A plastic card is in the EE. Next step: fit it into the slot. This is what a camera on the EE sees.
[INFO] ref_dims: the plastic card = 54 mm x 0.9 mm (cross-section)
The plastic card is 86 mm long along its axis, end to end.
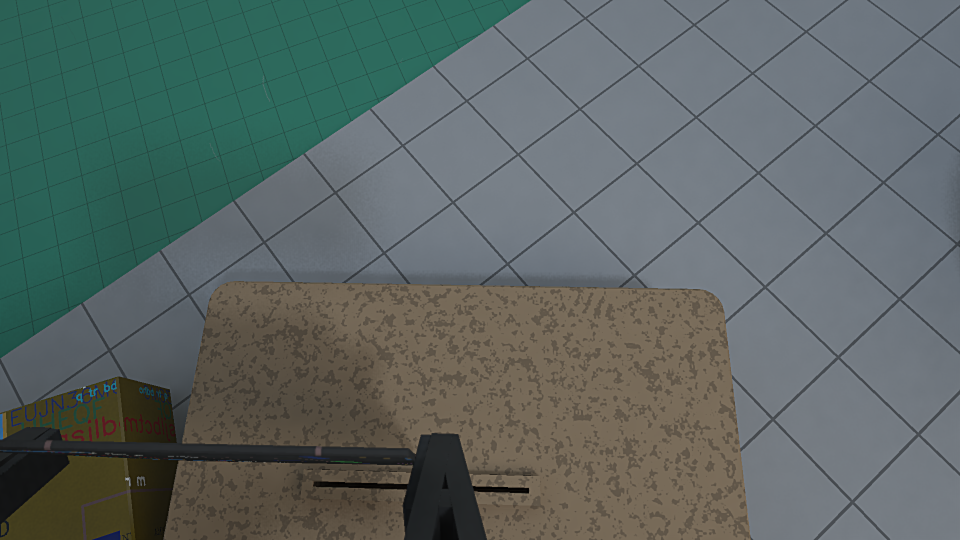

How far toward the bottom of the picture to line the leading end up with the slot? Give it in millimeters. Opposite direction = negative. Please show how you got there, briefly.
Leading end at [310, 461], slot at [420, 487]
Gap along the axis ≈ 9.7 mm
Pushed straight in, it lands at [322, 462]
Its miss has a component of 25.1 px toward the top of the picture
Scale that way ≈ 4.2 px/mm
Offset = 25.1 / 4.2 = 6.0 mm
So: 6.0
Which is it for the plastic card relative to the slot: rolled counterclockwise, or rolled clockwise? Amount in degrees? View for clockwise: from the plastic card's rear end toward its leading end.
1° counterclockwise
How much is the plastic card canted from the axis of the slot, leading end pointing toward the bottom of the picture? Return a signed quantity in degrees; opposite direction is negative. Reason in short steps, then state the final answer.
Leading end at [310, 461]
50 mm back along its center line: [246, 456]
If it were straight, that would be at [212, 455]
The difference has a component of 0.9 px toward the bottom of the picture
At about 6.72 px/mm, that's 0.9 / 6.72 = 0.1 mm
Its rear end leans asin(0.1 / 50) = 0° that way
So: 0
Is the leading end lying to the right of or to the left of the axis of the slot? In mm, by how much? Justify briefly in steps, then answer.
Leading end at [310, 461], slot at [420, 487]
Gap along the axis ≈ 9.7 mm
Pushed straight in, it lands at [322, 462]
Its miss has a component of 99.4 px left
Scale that way ≈ 3.93 px/mm
Offset = 99.4 / 3.93 = 25.3 mm
So: 25.3 mm left
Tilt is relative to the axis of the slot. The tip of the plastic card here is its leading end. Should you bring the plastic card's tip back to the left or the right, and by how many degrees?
The right, 6°
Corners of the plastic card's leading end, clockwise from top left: [200, 457], [417, 461], [417, 465], [200, 461]
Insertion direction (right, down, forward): [0.03, 0.33, 0.94]
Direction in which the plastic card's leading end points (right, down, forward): [-0.07, 0.33, 0.94]
